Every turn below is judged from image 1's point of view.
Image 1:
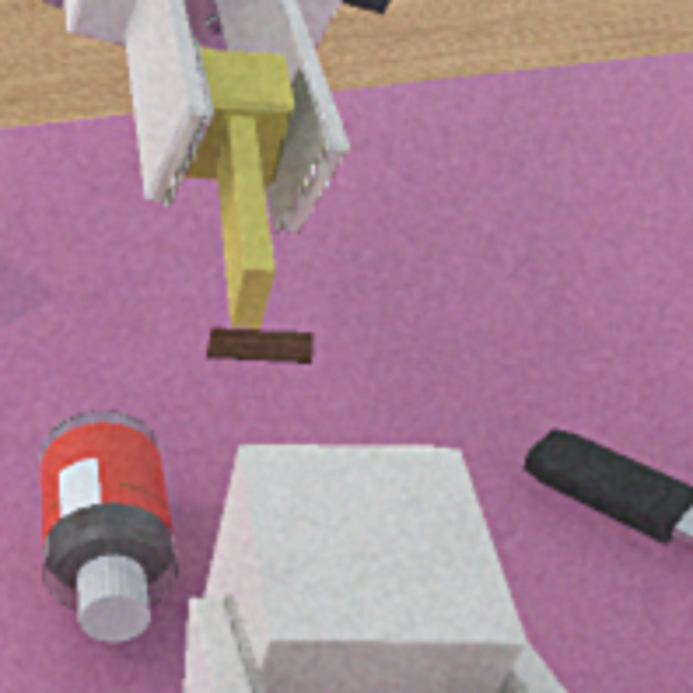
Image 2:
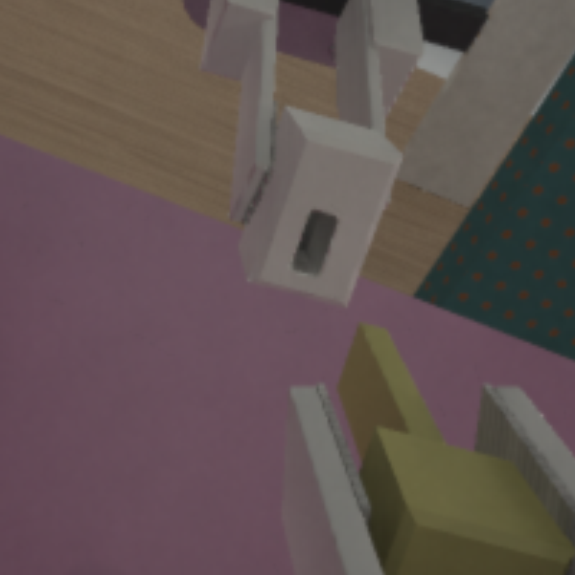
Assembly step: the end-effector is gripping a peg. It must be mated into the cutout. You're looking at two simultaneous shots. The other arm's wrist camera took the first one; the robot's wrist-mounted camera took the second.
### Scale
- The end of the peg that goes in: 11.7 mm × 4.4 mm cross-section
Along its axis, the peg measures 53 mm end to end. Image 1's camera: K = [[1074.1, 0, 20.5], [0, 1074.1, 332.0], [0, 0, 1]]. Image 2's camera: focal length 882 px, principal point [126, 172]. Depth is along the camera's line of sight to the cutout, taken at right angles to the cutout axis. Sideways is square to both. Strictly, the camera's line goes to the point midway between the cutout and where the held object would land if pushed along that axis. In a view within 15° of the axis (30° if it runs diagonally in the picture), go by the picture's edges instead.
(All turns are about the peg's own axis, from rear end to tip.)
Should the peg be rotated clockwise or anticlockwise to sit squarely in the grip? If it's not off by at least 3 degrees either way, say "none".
Clockwise

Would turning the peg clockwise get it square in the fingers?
Yes

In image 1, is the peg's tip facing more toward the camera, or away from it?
Toward
